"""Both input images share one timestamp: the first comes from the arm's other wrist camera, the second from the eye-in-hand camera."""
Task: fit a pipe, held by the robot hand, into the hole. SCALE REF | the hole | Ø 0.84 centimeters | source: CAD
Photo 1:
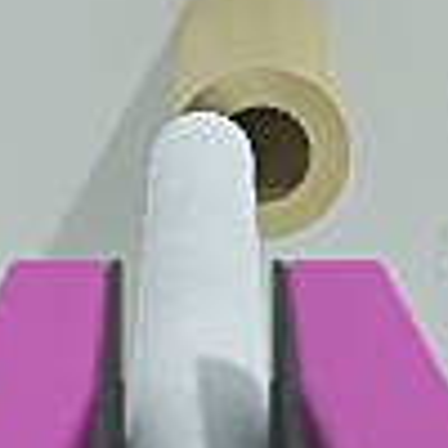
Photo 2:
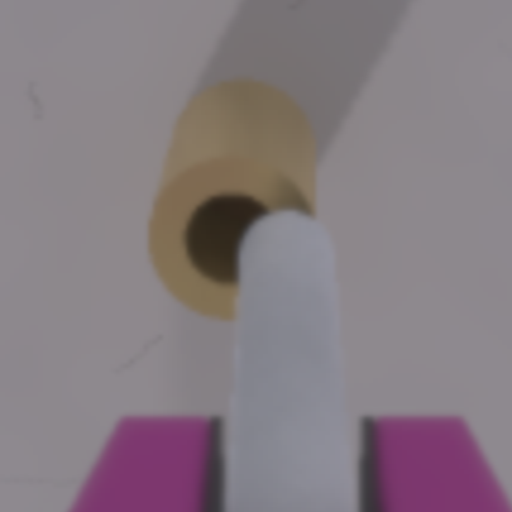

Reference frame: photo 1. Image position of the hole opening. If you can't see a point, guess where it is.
(260, 155)
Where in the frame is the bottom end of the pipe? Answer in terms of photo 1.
(202, 161)
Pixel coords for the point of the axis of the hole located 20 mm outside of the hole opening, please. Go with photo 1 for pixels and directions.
(269, 234)
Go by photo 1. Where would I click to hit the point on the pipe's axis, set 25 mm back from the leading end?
(200, 250)
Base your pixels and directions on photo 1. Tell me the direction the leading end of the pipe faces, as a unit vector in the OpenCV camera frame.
[0.01, -0.33, 0.94]
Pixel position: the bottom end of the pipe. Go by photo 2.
(287, 256)
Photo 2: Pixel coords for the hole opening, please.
(232, 239)
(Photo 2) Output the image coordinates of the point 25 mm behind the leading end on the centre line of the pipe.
(288, 358)
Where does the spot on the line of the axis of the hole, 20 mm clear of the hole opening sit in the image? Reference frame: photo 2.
(224, 305)
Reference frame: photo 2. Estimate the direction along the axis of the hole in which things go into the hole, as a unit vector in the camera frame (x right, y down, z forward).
[0.01, -0.37, 0.93]
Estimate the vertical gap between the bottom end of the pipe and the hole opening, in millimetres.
3.4
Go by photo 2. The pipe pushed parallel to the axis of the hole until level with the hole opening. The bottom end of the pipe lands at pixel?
(287, 245)
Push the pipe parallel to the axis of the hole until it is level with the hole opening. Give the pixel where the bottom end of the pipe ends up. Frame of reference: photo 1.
(201, 148)
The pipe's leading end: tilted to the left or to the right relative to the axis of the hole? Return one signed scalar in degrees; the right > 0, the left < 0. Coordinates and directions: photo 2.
-1
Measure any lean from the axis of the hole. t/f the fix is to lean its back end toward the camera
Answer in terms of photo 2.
true
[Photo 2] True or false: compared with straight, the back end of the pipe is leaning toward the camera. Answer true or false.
false
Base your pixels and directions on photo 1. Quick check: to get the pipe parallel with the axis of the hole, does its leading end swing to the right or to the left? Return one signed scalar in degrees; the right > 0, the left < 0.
-1
